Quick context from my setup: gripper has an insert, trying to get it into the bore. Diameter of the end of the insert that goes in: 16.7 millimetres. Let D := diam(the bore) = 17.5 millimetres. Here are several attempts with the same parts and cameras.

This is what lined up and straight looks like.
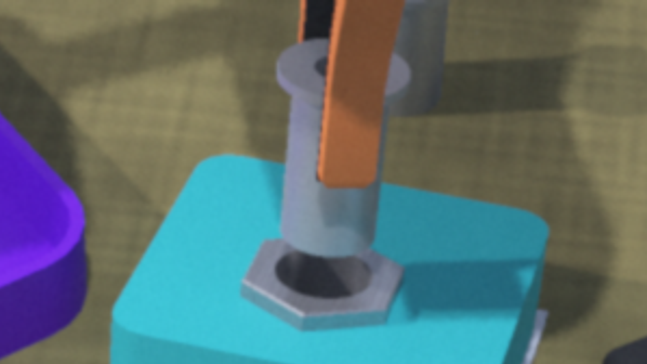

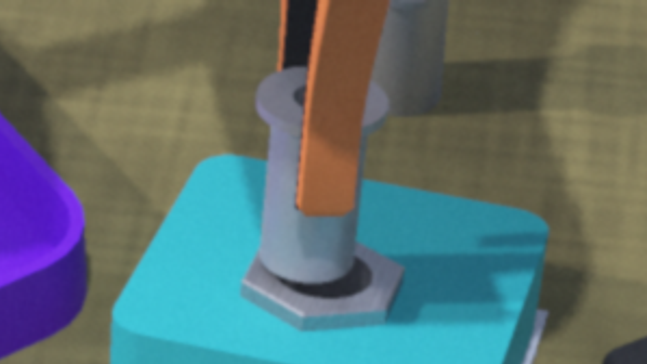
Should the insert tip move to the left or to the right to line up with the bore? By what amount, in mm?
Right, 3.3 mm
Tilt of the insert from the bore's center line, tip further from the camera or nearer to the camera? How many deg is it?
Further, 1.2°
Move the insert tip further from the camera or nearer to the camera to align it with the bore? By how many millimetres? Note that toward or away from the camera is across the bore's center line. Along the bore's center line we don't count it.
Nearer, 2.0 mm
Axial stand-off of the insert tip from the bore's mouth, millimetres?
1.7 mm

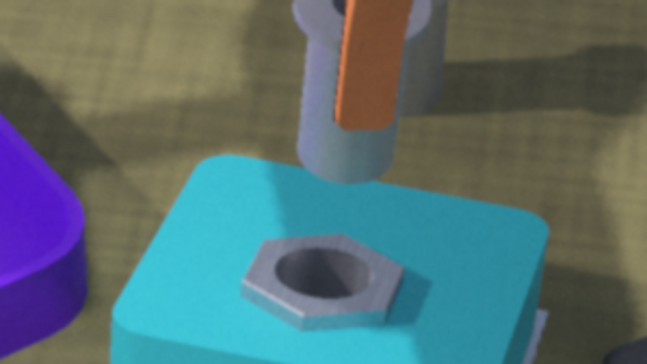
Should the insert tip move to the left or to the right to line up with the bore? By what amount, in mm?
Left, 1.7 mm
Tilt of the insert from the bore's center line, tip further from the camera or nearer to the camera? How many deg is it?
Further, 11.9°
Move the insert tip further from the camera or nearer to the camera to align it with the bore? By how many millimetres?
Nearer, 0.9 mm
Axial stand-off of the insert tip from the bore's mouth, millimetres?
23.7 mm

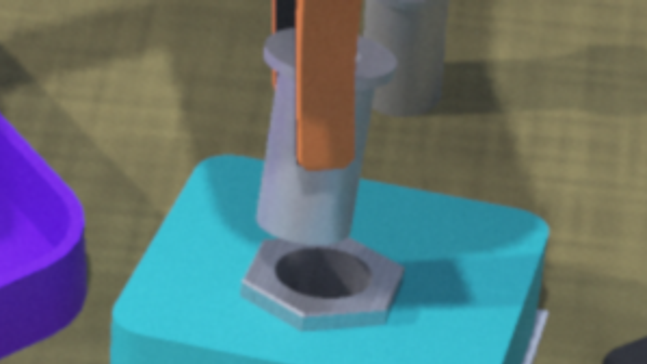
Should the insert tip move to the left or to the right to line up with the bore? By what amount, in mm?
Right, 4.3 mm
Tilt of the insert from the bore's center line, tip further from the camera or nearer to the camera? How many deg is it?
Nearer, 5.8°
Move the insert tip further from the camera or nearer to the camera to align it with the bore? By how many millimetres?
Further, 0.6 mm
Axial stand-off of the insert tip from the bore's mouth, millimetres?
9.7 mm

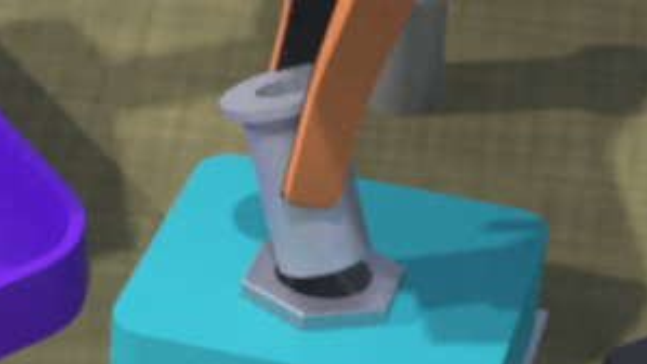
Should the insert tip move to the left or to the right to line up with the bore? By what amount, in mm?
0.0 mm
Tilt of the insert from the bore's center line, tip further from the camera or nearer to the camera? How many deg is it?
Nearer, 9.5°
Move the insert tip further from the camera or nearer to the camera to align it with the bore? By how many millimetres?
Nearer, 0.1 mm
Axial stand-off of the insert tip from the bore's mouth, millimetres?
3.1 mm
